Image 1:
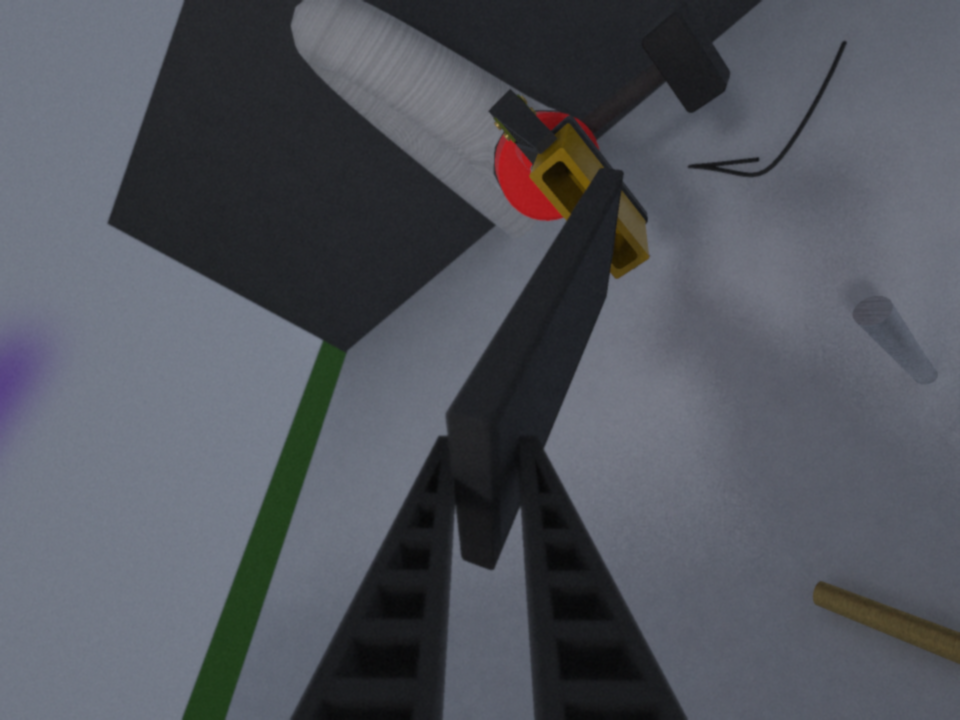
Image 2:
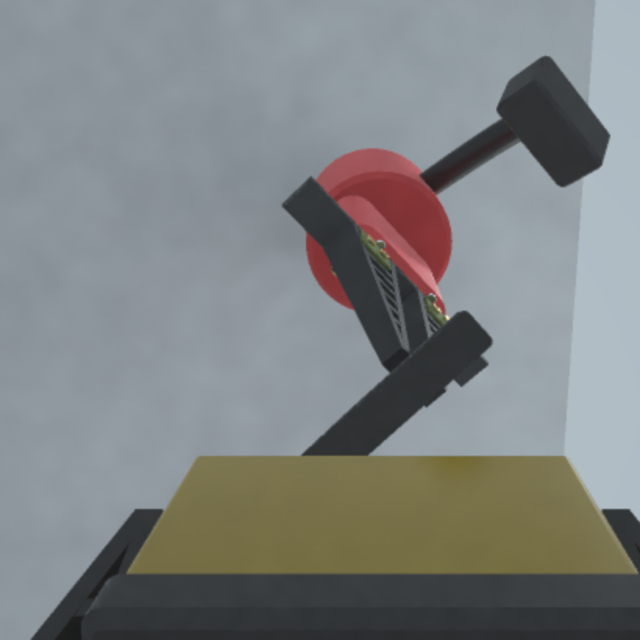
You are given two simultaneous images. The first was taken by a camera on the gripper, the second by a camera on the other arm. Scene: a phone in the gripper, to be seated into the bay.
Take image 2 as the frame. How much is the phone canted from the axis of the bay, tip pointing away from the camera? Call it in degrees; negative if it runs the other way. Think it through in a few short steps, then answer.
Tip at (379, 415)
50 mm back along its center line: (395, 392)
If it were straight, that would be at (380, 357)
The difference has a component of 34.0 px away from the camera
At about 3.66 px/mm, that's 34.0 / 3.66 = 9.3 mm
Its back end leans asin(9.3 / 50) = 11° that way, so its tip points towards the camera
Answer: -11
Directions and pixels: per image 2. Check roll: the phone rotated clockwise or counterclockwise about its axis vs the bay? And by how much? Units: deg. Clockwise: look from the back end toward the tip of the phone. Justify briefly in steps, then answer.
Across its tip, its midline runs from (365, 400) to (393, 430)
Matched to the bay, that would run from (379, 394) to (379, 435)
So it's rolled about 43° clockwise
Answer: 43 degrees clockwise
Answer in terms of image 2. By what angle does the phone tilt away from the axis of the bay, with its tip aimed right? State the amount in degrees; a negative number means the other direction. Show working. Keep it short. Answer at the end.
Tip at (379, 415)
50 mm back along its center line: (395, 392)
If it were straight, that would be at (380, 357)
The difference has a component of 15.9 px right
At about 3.78 px/mm, that's 15.9 / 3.78 = 4.2 mm
Its back end leans asin(4.2 / 50) = 5° that way, so its tip points left
Answer: -5
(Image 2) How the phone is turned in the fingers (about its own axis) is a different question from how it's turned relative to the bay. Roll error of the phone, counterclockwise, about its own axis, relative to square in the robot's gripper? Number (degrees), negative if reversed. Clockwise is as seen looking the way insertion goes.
2
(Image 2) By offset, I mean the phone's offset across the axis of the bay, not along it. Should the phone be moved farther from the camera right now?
Yes
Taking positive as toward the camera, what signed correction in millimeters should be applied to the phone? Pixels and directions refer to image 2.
-6.7 mm
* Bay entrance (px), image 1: (590, 217)
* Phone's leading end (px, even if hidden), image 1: (602, 238)
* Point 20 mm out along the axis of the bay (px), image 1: (589, 235)
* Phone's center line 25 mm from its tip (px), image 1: (587, 268)
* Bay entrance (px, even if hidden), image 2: (382, 506)
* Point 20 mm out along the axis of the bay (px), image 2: (382, 464)
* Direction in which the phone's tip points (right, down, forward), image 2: [-0.08, 0.11, -0.99]
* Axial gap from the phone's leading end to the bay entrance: 30.8 mm
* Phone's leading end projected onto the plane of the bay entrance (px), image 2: (379, 470)
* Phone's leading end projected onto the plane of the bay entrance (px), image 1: (604, 209)
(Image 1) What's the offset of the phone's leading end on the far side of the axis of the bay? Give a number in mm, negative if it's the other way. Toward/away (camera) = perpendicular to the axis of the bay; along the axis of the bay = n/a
-3.8
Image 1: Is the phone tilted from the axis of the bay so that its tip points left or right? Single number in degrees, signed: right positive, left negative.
11
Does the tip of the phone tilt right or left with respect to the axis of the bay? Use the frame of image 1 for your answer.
Right
